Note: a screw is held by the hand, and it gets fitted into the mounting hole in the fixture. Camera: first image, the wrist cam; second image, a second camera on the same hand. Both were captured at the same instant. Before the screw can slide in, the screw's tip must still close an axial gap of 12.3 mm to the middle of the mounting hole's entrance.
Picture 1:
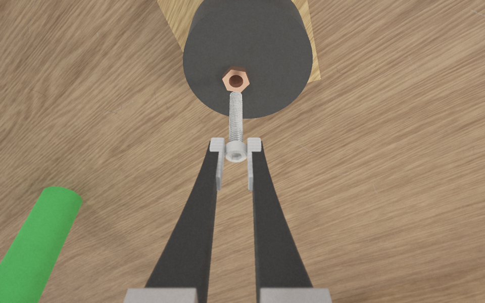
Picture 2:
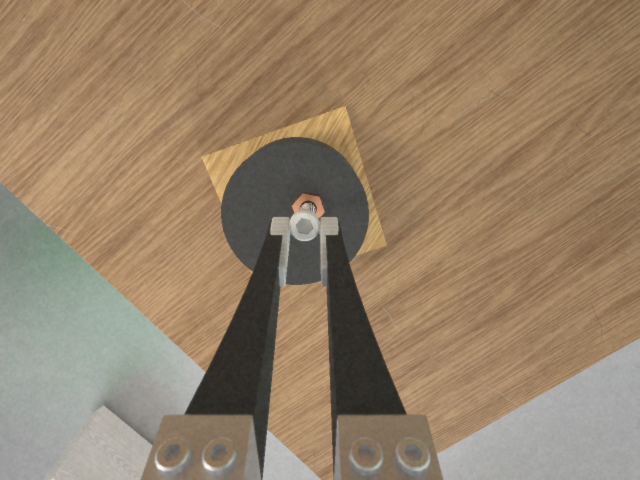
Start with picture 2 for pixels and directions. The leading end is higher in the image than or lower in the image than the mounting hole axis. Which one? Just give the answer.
Higher
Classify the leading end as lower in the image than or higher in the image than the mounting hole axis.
Higher
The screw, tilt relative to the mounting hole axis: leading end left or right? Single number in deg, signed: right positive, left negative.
1
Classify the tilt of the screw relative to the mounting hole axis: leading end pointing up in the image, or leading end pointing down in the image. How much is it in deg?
Down, 7°
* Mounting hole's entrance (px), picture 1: (236, 81)
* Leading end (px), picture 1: (235, 95)
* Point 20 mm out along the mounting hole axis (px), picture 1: (235, 99)
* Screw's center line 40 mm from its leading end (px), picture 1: (235, 145)
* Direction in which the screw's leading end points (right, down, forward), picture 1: [-0.01, -0.80, 0.60]
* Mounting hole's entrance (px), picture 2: (308, 209)
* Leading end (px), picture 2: (307, 210)
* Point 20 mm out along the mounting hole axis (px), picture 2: (307, 219)
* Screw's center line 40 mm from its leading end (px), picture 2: (305, 223)
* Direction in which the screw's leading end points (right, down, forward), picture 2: [0.01, -0.20, 0.98]
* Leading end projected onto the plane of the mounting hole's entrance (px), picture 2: (308, 204)
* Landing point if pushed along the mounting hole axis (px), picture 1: (236, 84)
